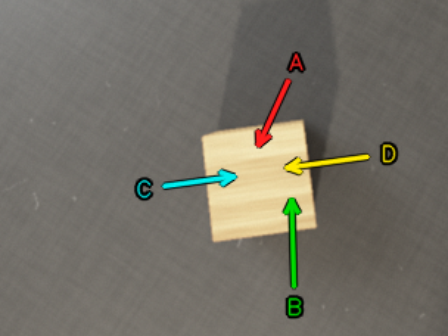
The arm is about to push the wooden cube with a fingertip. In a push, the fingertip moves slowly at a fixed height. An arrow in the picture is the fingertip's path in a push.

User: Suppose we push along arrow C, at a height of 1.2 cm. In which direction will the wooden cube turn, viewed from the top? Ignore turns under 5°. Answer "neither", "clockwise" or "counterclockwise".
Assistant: neither
